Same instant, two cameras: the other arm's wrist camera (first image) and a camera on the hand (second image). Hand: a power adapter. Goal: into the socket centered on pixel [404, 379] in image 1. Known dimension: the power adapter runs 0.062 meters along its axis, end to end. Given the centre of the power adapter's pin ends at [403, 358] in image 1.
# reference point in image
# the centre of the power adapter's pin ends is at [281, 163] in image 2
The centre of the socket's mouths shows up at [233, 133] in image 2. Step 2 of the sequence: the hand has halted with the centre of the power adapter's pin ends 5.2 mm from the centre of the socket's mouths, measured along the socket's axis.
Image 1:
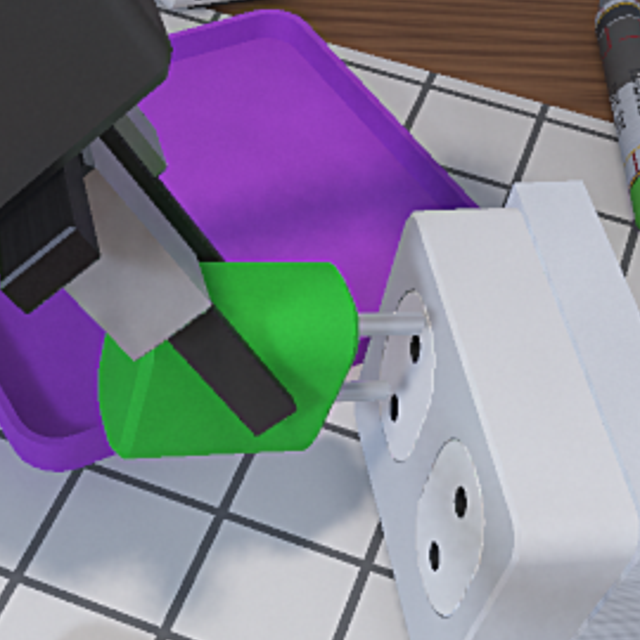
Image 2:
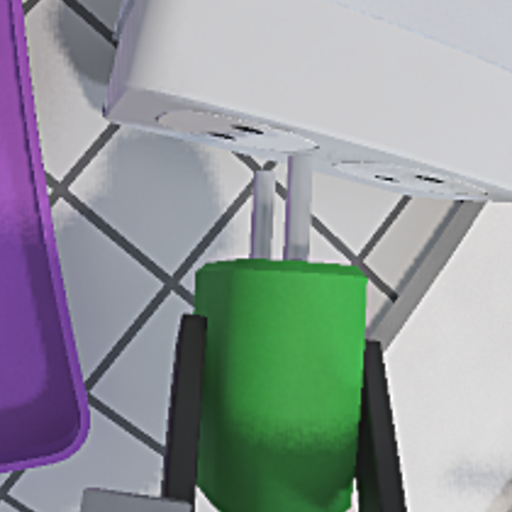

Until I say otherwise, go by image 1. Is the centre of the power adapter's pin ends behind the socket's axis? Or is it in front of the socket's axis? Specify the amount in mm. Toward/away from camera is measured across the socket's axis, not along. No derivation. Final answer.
in front, 14.6 mm
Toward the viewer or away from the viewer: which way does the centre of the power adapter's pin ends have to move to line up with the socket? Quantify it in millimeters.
away, 14.6 mm
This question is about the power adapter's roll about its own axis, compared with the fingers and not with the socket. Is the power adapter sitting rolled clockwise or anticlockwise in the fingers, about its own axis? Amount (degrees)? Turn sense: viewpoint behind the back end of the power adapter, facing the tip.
clockwise, 9 degrees
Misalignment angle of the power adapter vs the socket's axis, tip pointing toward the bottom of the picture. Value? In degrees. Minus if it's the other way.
1
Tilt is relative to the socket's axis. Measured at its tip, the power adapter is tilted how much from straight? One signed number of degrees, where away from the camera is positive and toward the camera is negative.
+11°
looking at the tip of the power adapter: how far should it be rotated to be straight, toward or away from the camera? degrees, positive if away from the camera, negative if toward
-11°
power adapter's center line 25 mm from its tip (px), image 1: [293, 360]
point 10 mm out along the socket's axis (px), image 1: [360, 381]
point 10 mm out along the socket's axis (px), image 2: [223, 180]
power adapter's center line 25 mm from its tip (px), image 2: [274, 298]
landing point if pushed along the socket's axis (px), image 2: [287, 136]
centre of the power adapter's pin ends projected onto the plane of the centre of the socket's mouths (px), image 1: [427, 356]
